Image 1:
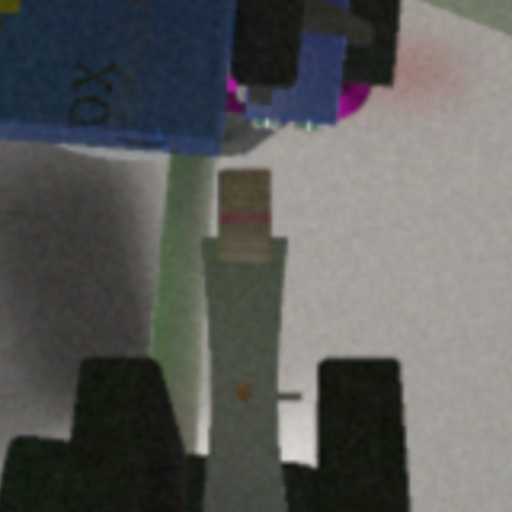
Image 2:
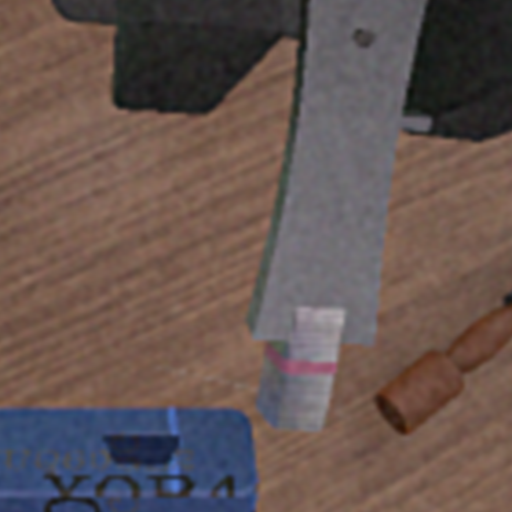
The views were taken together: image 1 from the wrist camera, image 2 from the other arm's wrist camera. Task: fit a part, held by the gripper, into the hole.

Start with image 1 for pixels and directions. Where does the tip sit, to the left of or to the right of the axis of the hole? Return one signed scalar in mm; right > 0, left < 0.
+12.8

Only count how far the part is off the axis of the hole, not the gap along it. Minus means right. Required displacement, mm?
12.8 mm

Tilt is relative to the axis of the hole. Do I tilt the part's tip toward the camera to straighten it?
Yes.

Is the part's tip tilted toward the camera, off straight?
No.

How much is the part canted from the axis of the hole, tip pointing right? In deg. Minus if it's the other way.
-4

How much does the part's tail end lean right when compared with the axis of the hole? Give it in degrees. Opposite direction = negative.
+4

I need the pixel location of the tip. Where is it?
(245, 172)

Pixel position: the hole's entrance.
(141, 143)

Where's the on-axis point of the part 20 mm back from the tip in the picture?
(244, 341)

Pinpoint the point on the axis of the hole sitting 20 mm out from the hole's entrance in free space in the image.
(124, 308)

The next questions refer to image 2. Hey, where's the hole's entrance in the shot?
(142, 448)

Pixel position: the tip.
(294, 419)

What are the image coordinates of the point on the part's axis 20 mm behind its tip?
(333, 194)

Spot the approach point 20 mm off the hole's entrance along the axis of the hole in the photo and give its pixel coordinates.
(141, 239)

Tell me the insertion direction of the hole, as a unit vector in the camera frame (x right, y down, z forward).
[0.00, 0.79, 0.61]

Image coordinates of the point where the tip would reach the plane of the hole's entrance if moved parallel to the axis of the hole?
(291, 443)

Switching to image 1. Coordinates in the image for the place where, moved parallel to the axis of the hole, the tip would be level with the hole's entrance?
(247, 151)

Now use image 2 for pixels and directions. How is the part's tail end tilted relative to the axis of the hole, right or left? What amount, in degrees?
4° right

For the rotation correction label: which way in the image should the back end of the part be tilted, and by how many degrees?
Left, 4°
